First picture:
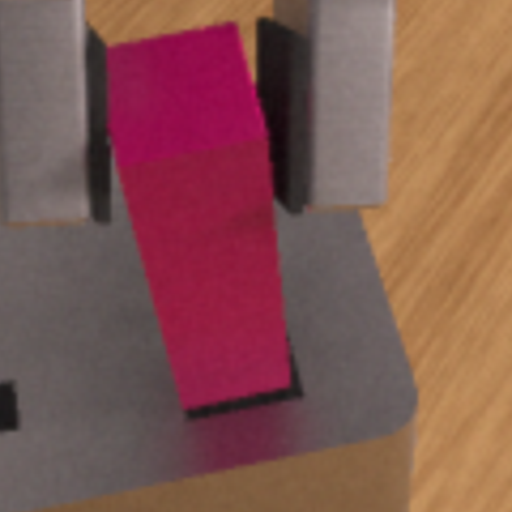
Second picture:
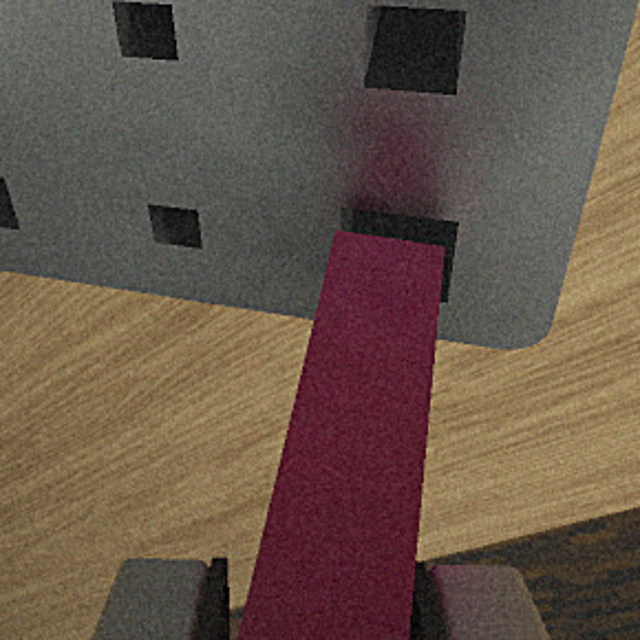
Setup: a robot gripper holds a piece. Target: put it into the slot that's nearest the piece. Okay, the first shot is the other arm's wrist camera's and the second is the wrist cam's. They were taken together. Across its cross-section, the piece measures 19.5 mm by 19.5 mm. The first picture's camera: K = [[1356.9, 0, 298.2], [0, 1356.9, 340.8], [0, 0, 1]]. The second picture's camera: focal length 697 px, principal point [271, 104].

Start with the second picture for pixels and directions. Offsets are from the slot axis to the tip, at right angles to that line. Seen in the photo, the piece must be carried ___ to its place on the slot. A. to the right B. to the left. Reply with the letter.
A

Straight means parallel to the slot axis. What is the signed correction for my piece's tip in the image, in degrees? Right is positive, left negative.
-2°

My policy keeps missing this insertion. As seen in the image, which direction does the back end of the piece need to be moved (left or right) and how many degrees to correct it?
Right, 2 degrees

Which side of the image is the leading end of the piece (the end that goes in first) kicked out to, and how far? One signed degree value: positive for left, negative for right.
-2°

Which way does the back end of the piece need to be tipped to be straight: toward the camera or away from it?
The back end needs to be tipped toward the camera.
